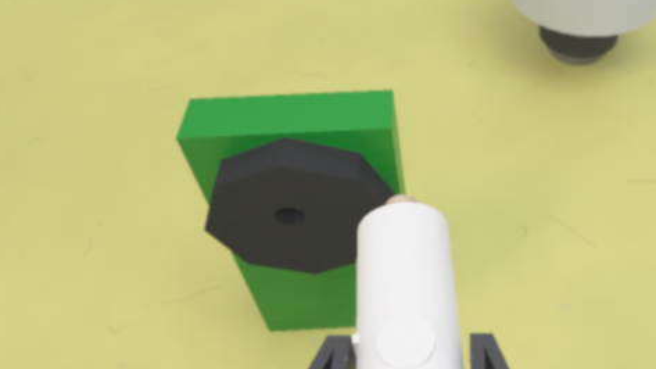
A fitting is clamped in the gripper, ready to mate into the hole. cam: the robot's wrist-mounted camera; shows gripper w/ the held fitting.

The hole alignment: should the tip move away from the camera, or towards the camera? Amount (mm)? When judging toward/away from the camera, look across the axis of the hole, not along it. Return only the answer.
Away, 26.0 mm
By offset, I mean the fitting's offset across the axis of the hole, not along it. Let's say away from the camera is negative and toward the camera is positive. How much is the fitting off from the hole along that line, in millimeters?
+26.0 mm
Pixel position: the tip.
[401, 204]
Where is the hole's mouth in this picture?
[289, 216]
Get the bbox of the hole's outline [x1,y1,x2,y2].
[274, 207, 305, 224]
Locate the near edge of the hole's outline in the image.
[289, 207]
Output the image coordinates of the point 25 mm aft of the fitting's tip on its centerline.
[409, 358]
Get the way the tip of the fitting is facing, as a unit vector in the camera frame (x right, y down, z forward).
[-0.11, -0.65, 0.75]
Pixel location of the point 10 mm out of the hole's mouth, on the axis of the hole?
[281, 261]
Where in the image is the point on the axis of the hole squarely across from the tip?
[278, 282]
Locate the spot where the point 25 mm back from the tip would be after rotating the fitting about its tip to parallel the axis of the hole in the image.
[398, 363]
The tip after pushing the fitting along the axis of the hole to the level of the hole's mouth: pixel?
[403, 137]
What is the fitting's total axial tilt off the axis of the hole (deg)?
4.3 degrees
